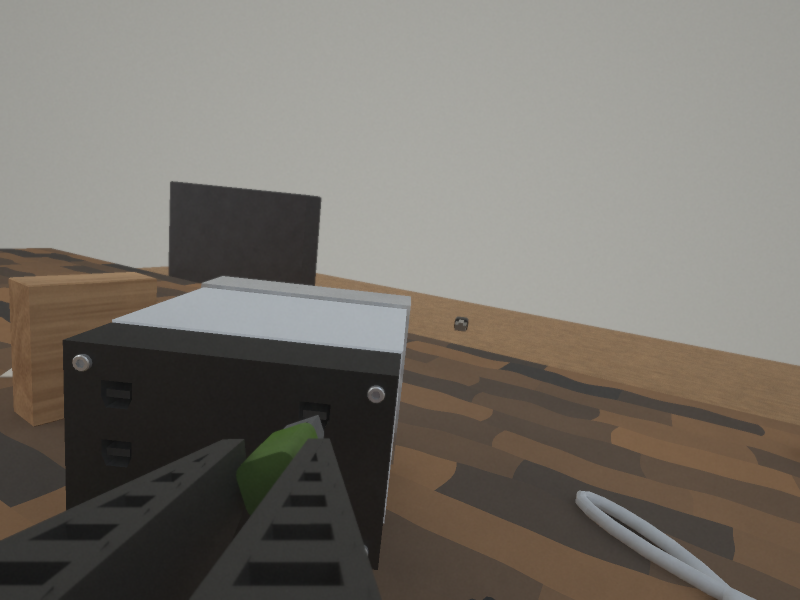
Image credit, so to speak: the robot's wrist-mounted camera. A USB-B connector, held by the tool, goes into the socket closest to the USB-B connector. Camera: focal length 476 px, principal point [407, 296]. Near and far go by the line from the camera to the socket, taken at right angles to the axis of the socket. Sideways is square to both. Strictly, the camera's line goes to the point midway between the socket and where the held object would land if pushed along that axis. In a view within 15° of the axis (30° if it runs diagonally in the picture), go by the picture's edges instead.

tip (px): [307, 434]
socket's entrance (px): [314, 416]
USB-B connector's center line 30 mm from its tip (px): [273, 479]
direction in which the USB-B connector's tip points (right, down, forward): [-0.01, 0.02, 1.00]
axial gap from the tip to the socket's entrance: 12.6 mm
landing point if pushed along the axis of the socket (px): [318, 412]
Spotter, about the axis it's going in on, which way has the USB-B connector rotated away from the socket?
Counterclockwise
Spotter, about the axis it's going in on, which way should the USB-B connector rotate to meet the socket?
Clockwise
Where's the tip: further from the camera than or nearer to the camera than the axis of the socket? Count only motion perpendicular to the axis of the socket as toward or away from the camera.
nearer
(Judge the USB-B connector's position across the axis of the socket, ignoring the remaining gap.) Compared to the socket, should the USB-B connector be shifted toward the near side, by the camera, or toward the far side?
Toward the far side, 1.4 mm.
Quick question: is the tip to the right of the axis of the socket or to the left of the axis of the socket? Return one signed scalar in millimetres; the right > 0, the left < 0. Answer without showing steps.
0.5
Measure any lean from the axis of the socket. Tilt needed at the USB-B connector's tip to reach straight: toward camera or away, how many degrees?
Toward, 10°
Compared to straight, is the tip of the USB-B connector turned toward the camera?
No
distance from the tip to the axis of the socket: 1.5 mm
